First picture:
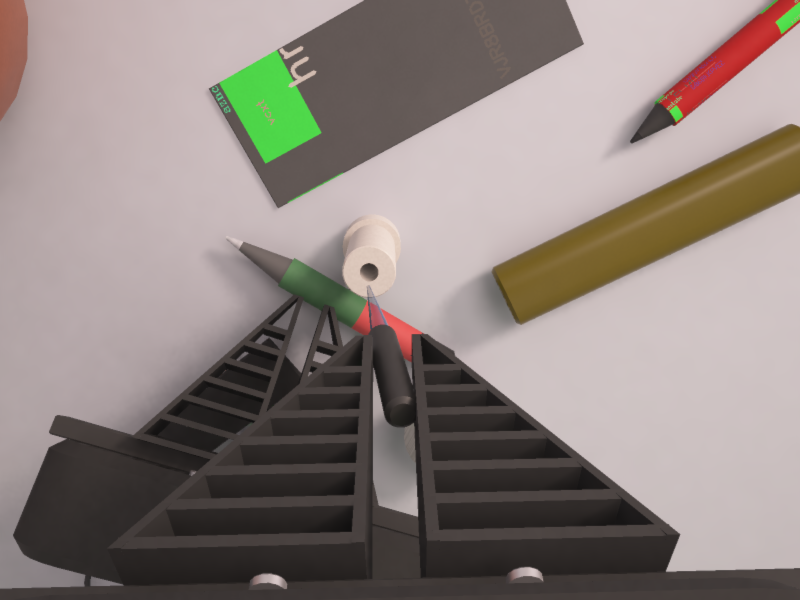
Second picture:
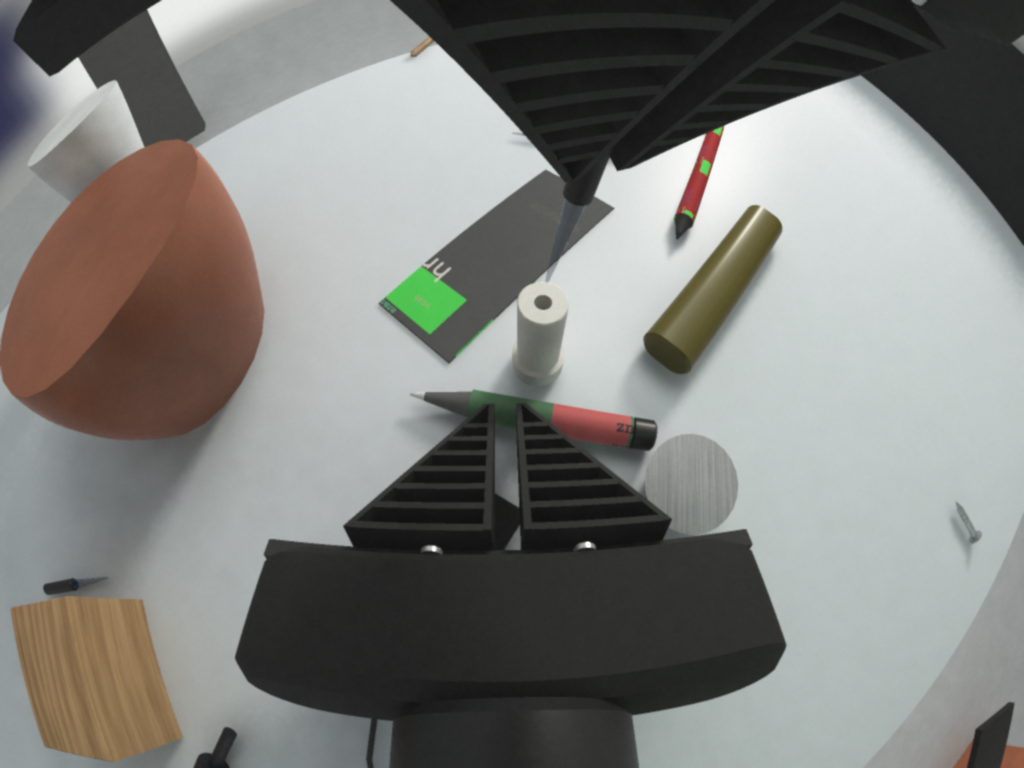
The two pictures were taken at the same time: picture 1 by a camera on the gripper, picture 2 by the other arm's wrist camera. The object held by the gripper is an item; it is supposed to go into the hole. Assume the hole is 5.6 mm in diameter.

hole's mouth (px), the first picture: [369, 272]
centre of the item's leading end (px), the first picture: [368, 286]
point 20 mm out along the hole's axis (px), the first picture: [367, 290]
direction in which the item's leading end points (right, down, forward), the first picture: [-0.14, -0.37, 0.92]
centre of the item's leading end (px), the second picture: [547, 281]
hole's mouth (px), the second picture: [543, 302]
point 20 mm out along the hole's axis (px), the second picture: [546, 261]
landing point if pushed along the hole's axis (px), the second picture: [544, 304]
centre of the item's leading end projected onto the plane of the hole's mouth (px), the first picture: [369, 275]
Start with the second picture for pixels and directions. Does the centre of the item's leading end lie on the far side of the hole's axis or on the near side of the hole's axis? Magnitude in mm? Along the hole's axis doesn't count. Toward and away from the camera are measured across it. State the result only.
0.9 mm to the near side
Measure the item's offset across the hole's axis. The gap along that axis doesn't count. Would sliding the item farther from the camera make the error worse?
No
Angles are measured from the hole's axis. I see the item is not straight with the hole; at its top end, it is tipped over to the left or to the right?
It is tipped to the right.
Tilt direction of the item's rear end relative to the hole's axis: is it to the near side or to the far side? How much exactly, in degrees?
1 degree to the near side
